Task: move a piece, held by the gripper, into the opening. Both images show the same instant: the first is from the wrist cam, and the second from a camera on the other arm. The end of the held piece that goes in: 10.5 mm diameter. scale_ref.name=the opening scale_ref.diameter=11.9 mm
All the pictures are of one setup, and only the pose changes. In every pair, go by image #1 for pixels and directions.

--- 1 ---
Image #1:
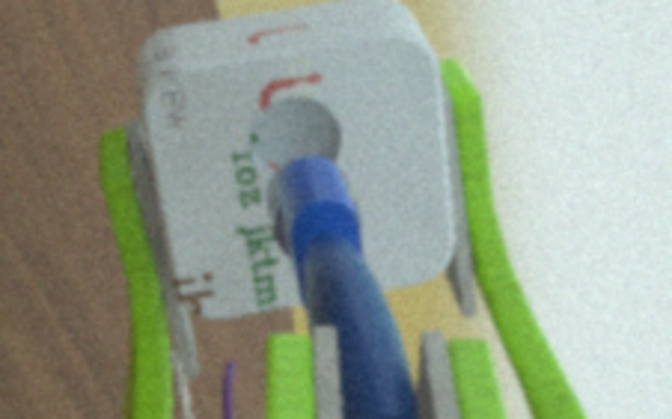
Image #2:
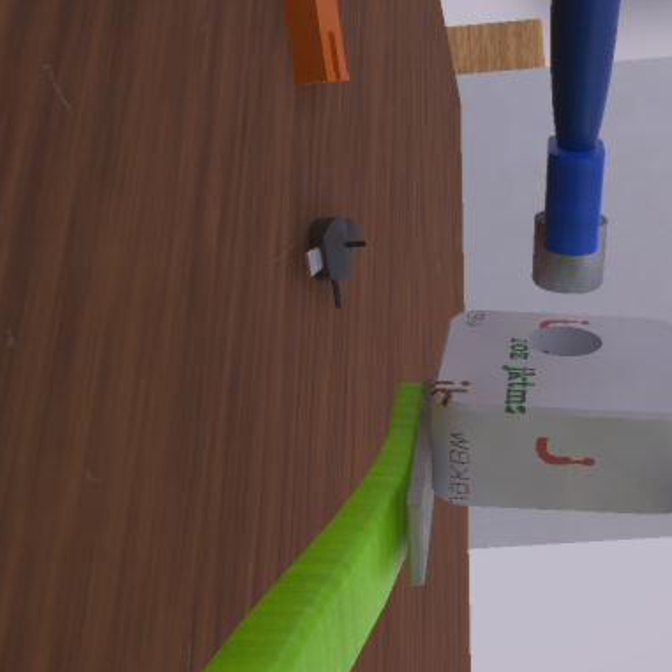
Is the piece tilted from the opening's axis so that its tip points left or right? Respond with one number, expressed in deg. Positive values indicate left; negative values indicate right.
0.0
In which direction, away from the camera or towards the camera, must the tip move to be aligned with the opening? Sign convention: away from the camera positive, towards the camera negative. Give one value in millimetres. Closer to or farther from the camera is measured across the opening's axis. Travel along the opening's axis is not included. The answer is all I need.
-2.6
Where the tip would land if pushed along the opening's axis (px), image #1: (296, 161)

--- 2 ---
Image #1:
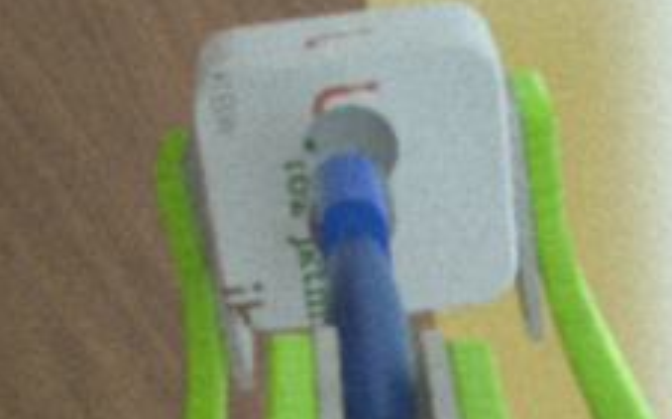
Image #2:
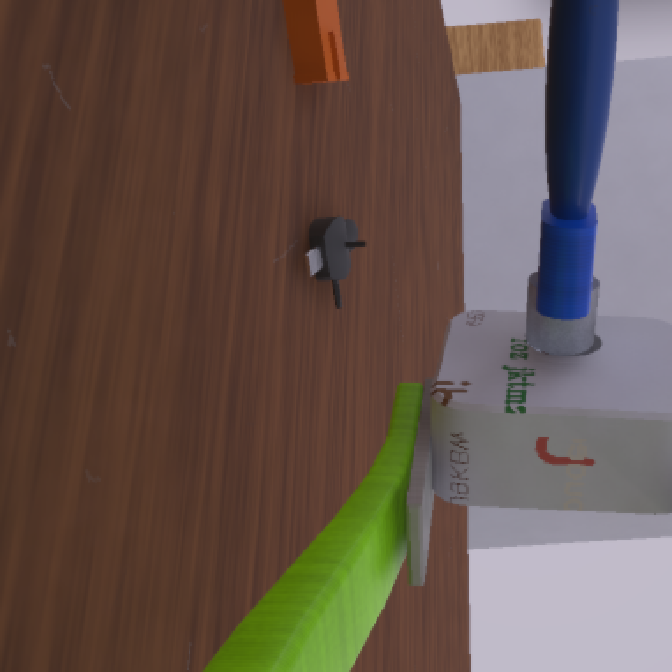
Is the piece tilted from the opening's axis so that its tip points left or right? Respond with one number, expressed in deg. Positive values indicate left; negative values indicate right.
+0.7
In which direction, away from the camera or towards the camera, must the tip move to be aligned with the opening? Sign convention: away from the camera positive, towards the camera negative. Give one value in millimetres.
-4.4
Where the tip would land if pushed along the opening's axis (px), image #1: (347, 184)

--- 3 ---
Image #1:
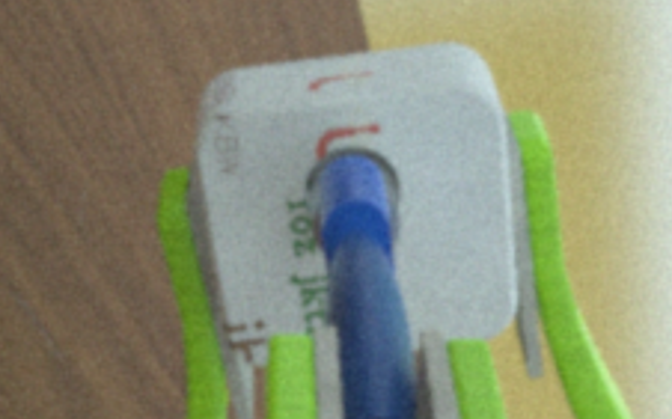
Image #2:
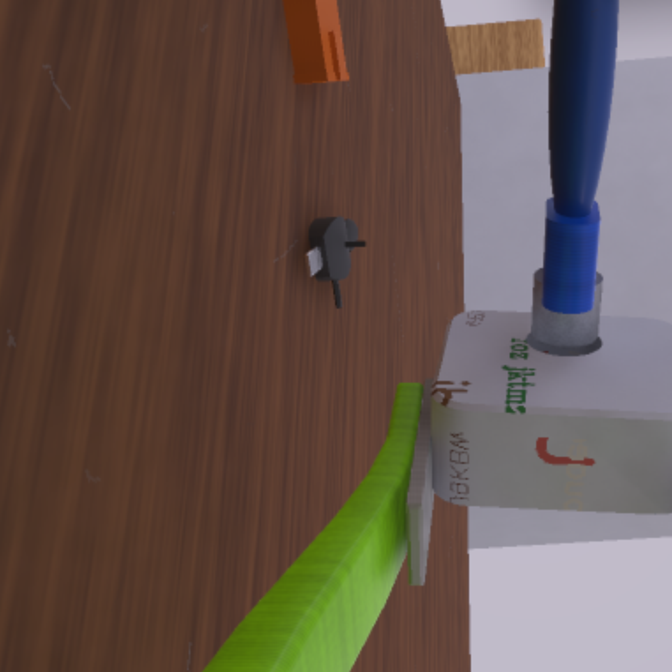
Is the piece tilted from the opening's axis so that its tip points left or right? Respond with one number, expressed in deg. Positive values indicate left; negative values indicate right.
0.0
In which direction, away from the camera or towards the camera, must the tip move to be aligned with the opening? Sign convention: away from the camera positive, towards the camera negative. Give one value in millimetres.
0.0
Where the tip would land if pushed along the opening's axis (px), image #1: (352, 192)

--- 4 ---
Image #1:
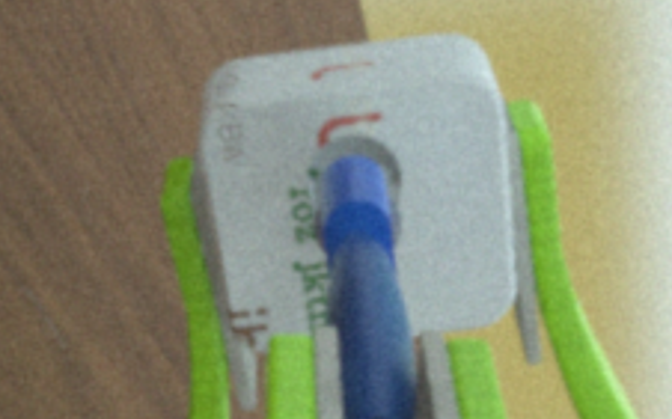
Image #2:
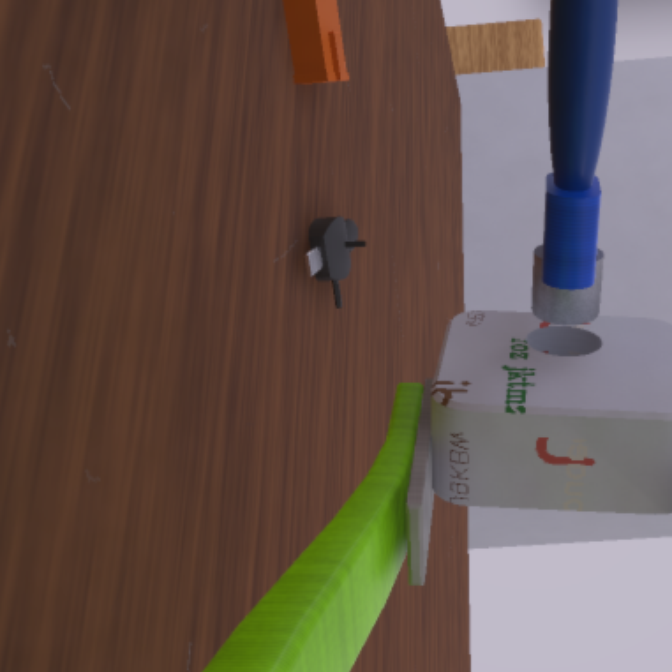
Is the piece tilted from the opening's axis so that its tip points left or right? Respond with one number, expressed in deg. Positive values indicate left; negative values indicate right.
-0.2
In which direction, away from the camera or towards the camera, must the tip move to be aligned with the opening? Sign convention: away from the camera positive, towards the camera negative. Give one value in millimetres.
0.0
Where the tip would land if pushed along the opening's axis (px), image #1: (353, 179)

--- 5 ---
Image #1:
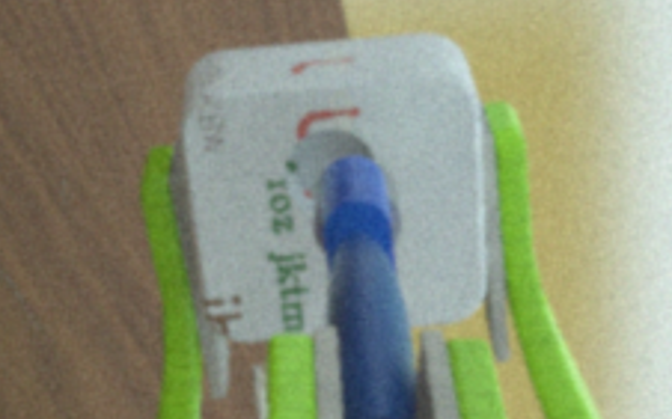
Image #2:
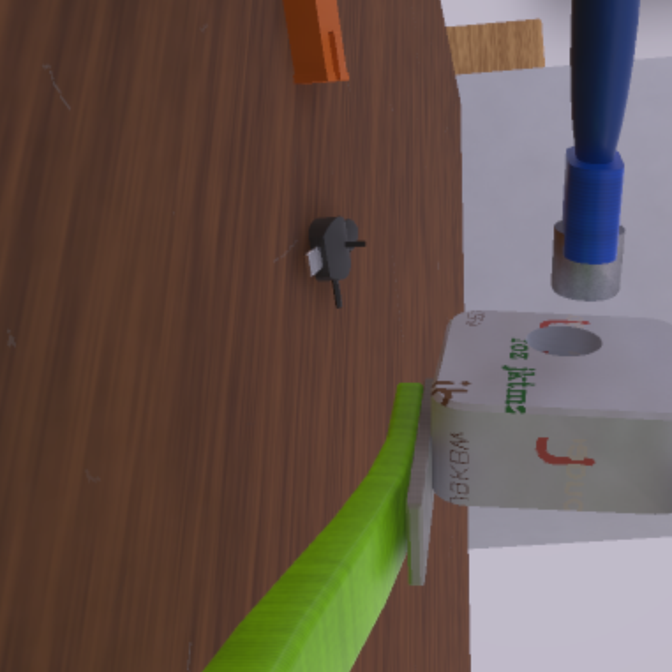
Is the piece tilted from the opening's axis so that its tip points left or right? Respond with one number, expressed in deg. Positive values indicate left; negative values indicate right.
-0.2
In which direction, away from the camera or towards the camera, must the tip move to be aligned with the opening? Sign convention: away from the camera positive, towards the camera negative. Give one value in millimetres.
+0.3
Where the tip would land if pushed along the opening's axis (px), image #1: (351, 168)

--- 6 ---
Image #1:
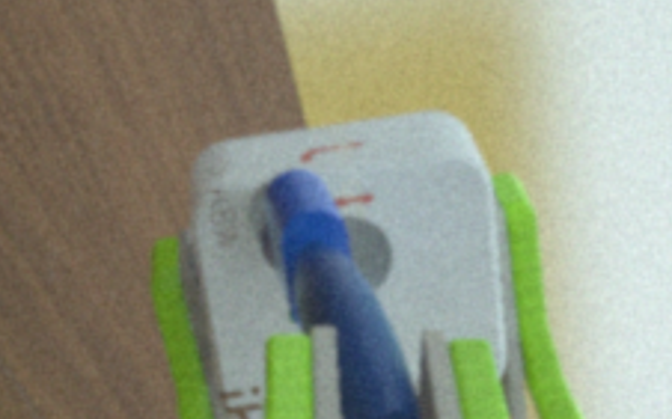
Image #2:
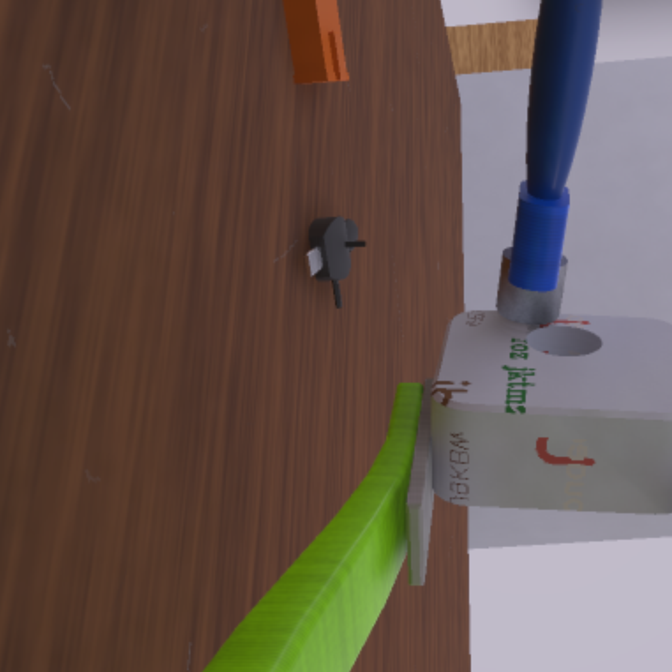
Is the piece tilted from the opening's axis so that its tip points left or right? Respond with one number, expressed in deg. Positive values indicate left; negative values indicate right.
+5.3
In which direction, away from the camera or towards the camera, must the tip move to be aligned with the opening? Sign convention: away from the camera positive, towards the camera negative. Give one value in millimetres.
+8.7
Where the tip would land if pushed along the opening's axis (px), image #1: (290, 206)
